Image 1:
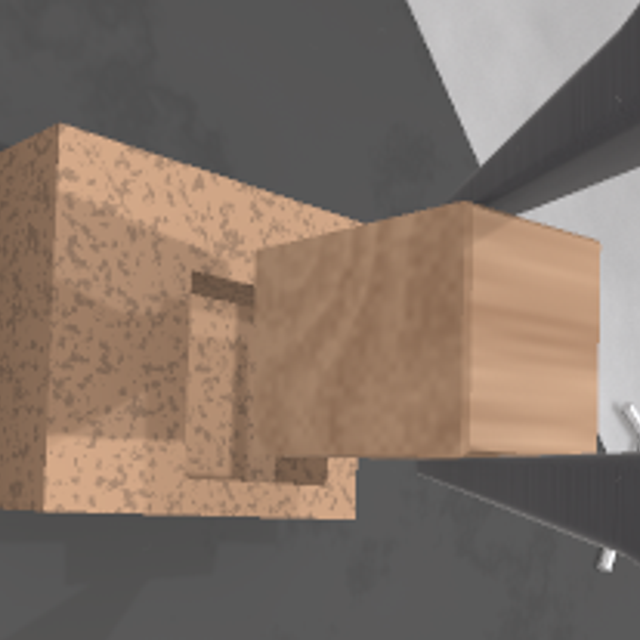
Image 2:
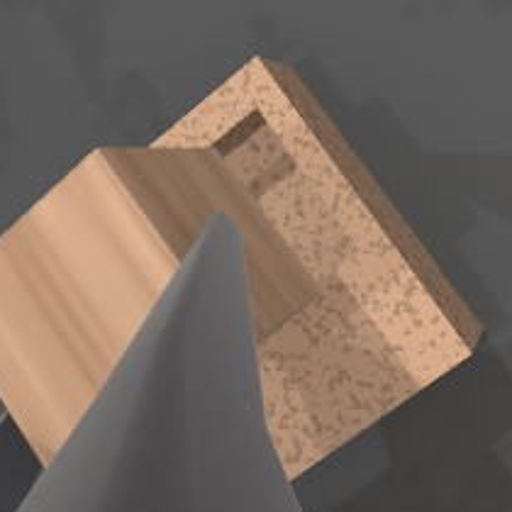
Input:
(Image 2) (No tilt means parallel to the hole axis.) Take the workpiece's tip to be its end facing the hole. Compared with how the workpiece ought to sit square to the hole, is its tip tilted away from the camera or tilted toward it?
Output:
Away from the camera
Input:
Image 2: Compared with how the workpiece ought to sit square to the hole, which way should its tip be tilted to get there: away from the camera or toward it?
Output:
Toward it
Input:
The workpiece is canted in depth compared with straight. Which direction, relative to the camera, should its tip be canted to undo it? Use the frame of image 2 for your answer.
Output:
Toward the camera
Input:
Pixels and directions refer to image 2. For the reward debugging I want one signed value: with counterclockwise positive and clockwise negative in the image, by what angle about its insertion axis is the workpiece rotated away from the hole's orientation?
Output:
3°
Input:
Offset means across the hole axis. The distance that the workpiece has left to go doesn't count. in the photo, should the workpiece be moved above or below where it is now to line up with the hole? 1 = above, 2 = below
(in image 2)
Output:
1
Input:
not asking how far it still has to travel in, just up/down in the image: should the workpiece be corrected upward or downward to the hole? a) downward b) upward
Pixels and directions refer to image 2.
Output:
b
